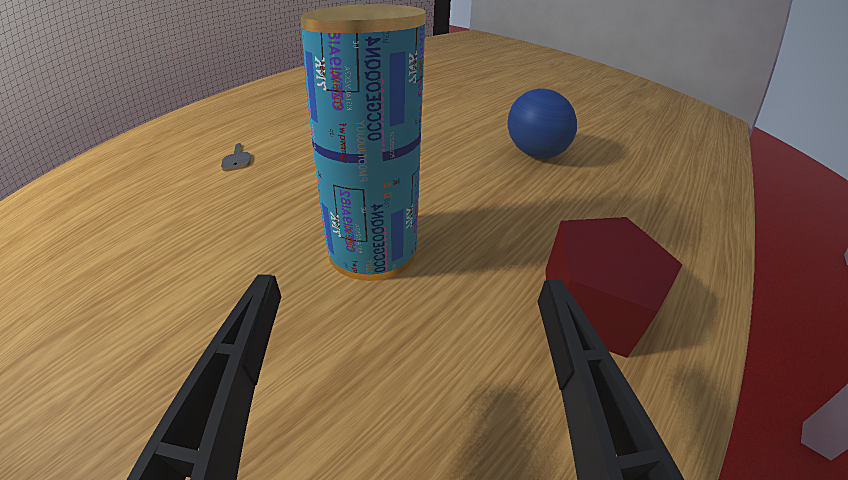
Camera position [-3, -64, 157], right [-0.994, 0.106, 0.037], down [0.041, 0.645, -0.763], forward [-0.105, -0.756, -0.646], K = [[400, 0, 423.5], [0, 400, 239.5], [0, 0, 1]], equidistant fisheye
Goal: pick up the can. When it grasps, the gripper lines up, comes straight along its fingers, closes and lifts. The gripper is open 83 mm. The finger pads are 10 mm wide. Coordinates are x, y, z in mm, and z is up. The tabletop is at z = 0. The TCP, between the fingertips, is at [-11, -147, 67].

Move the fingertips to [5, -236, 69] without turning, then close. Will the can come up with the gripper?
Yes.
